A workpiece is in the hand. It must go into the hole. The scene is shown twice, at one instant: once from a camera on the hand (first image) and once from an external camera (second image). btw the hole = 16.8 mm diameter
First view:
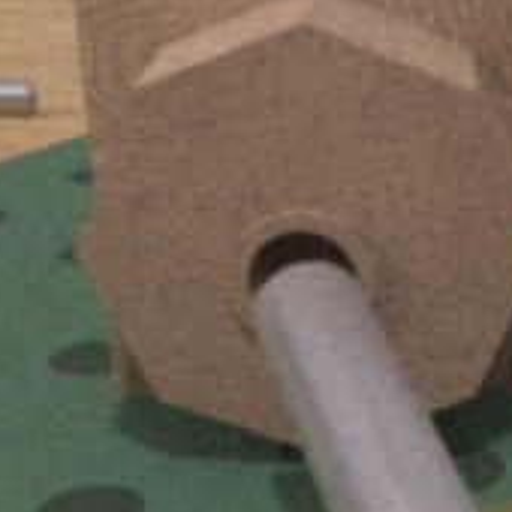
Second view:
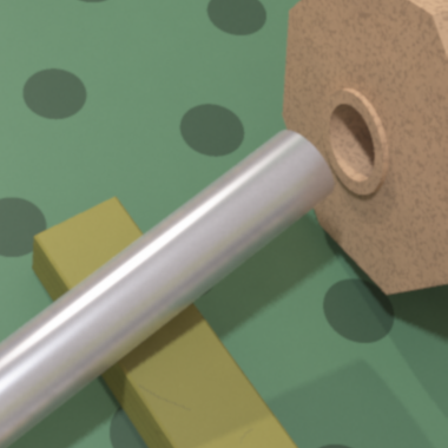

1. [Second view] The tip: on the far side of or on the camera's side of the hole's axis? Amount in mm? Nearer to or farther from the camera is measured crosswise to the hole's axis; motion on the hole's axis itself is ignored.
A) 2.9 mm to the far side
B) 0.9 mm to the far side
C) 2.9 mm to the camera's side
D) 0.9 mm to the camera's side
D

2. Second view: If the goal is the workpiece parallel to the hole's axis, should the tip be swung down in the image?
yes

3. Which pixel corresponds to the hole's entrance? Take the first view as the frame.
(302, 281)

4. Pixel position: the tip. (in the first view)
(307, 310)

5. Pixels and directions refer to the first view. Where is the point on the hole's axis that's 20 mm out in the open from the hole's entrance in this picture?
(291, 334)

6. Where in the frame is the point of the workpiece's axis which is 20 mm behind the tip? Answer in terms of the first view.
(343, 385)

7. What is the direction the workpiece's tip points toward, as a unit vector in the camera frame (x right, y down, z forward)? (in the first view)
[-0.40, -0.52, 0.75]

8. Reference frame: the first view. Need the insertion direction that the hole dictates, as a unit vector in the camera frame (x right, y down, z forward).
[-0.12, -0.40, 0.91]

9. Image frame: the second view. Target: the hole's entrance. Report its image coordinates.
(351, 142)

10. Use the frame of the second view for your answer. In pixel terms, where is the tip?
(304, 163)

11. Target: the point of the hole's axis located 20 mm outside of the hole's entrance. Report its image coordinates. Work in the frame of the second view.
(265, 167)

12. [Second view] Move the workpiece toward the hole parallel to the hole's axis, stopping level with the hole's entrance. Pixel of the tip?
(355, 148)

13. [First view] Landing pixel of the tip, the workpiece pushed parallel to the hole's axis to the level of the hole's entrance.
(313, 280)

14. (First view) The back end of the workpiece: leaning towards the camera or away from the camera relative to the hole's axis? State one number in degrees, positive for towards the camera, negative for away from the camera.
-6
